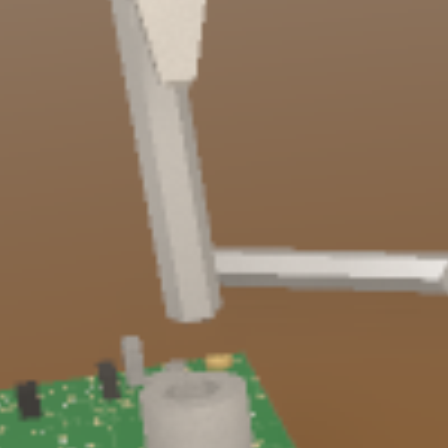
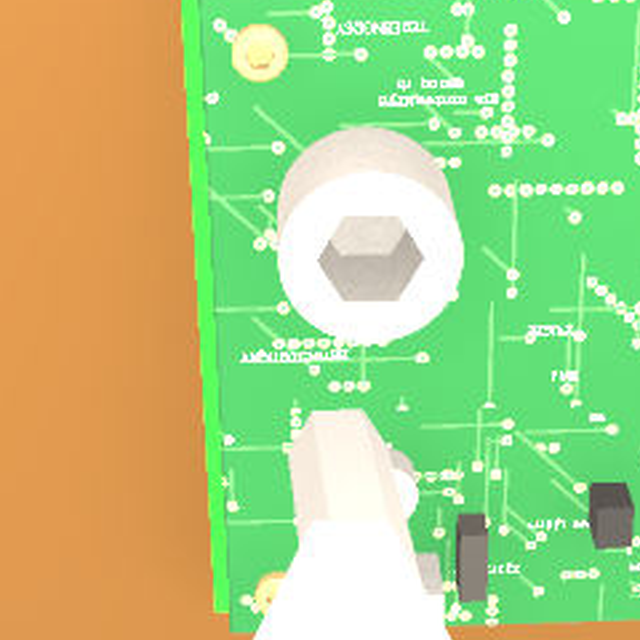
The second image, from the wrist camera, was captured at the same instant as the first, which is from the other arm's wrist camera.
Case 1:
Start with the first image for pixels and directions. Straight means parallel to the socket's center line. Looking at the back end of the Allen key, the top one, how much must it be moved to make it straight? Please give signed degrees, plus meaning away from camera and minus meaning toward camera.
+6°
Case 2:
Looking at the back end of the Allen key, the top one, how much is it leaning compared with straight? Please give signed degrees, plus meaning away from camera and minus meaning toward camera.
-6°
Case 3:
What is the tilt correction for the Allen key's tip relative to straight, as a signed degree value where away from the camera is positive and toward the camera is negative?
-6°
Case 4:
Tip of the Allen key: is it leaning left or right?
Right.
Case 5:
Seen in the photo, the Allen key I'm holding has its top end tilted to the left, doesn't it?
Yes
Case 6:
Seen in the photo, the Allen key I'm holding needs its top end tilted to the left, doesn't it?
No
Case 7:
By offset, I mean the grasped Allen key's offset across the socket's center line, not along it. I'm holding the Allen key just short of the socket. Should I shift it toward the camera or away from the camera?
I should shift it toward the camera.
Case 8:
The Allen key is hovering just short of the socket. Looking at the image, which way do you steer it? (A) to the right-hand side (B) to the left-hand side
B
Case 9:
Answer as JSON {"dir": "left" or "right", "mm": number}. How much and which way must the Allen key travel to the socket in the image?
{"dir": "left", "mm": 2}
